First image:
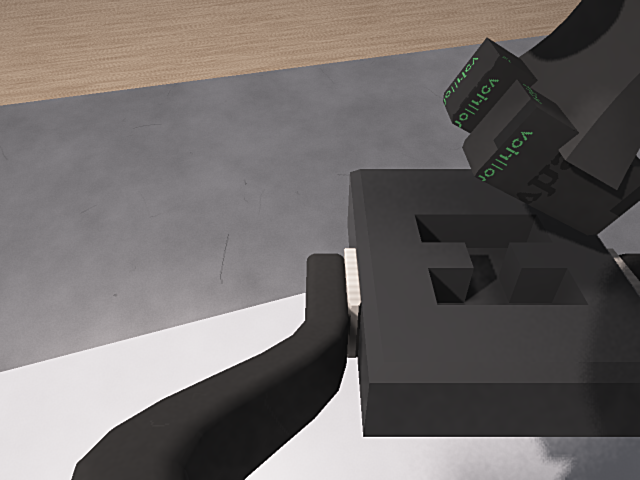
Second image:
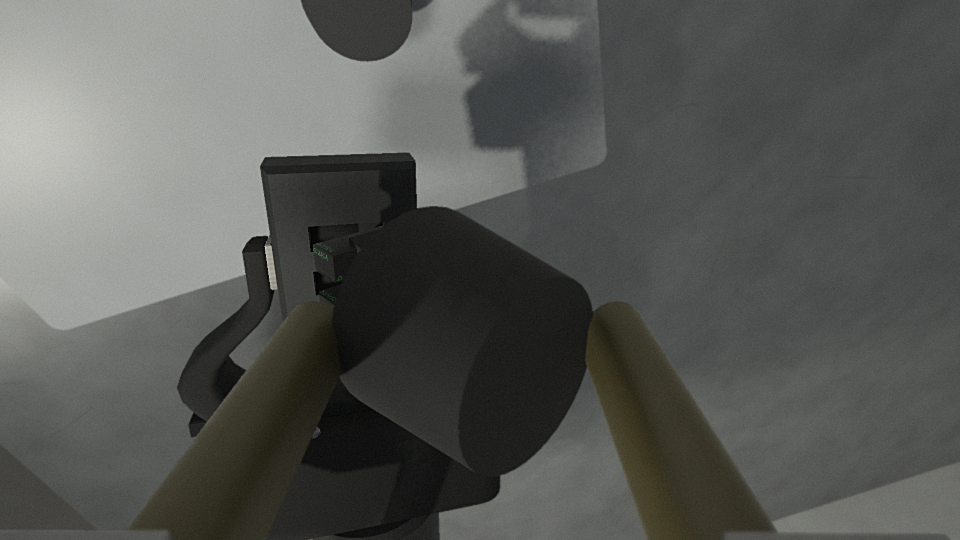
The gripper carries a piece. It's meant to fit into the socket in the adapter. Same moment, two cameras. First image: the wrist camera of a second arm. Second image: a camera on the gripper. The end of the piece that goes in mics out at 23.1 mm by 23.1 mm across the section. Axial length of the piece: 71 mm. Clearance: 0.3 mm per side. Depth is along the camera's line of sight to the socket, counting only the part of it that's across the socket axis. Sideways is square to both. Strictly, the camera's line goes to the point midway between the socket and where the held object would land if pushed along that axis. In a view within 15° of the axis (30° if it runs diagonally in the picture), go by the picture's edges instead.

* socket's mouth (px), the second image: (349, 258)
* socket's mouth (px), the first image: (492, 254)
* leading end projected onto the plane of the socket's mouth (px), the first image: (487, 243)
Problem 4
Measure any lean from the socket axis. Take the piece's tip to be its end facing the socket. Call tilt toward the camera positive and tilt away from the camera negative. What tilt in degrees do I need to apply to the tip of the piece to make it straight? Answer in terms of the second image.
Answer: -3°
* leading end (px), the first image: (510, 164)
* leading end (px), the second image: (351, 269)
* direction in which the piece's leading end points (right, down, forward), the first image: [-0.48, 0.65, 0.59]
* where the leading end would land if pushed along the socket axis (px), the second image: (349, 250)
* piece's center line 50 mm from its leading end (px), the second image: (465, 338)
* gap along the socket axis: 16.4 mm
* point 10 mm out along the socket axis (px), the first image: (506, 208)
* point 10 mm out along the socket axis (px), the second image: (351, 270)
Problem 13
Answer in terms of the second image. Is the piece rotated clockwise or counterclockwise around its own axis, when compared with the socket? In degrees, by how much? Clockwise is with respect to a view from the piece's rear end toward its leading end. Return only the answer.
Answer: counterclockwise, 1°
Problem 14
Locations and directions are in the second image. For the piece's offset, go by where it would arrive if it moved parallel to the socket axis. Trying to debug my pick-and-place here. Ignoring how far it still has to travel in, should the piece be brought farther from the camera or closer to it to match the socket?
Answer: Farther
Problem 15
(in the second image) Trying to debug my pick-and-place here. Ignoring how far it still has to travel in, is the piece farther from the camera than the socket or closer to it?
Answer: Closer
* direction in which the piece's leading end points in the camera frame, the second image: [-0.69, -0.32, 0.64]
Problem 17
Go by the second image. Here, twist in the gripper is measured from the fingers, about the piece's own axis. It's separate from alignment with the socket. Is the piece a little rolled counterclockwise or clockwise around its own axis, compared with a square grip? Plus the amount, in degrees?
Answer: clockwise, 2°
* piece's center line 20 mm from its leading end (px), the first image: (617, 54)
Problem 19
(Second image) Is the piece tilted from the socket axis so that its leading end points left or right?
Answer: left
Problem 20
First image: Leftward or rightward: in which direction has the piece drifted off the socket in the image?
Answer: Leftward
